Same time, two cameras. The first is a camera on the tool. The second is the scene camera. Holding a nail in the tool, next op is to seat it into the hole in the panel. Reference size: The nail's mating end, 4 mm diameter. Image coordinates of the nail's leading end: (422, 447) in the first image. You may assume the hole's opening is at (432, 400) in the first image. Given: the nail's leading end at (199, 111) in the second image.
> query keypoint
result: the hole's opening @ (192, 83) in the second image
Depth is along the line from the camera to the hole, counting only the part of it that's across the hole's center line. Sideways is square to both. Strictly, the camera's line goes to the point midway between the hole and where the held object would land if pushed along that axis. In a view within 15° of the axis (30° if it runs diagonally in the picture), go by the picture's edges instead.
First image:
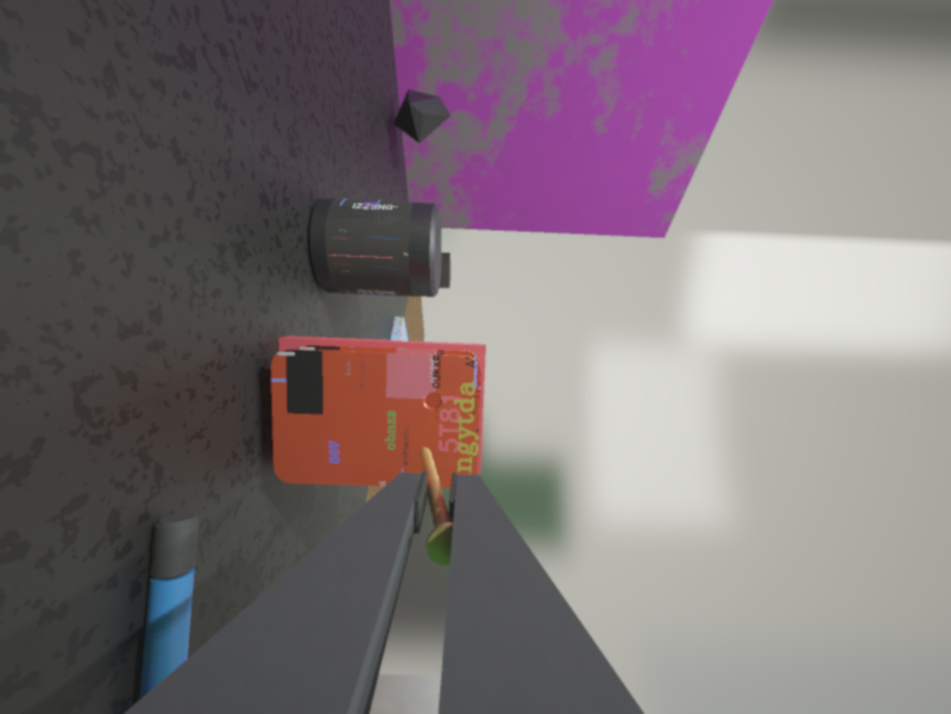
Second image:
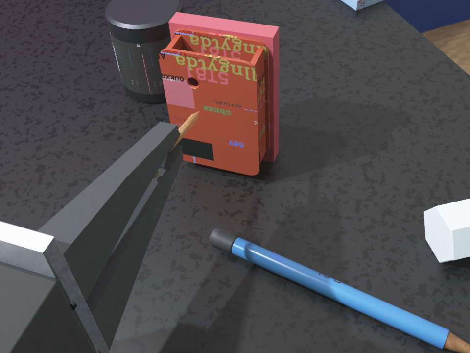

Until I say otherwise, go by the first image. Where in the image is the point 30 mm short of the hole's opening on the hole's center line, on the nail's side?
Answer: (422, 423)
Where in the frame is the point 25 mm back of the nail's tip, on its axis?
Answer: (431, 479)
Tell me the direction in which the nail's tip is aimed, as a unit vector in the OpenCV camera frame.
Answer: [-0.23, -0.13, 0.96]
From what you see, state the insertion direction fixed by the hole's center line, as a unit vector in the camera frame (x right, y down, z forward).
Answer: [-0.01, -0.12, 0.99]
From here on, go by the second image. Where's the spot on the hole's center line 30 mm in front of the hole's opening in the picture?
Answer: (169, 119)
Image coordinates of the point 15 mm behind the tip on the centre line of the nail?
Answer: (187, 125)
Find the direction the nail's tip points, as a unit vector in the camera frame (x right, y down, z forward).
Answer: [0.34, -0.54, 0.77]
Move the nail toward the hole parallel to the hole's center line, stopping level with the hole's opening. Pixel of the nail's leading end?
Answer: (213, 88)
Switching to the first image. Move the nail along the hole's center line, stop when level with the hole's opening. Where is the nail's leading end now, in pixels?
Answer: (429, 429)
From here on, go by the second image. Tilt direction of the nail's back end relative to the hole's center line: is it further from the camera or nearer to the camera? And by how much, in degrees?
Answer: 11° nearer
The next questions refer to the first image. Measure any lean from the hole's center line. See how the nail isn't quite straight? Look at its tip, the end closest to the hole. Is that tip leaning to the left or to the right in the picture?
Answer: Left
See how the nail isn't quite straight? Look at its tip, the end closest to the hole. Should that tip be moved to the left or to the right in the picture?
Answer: Right
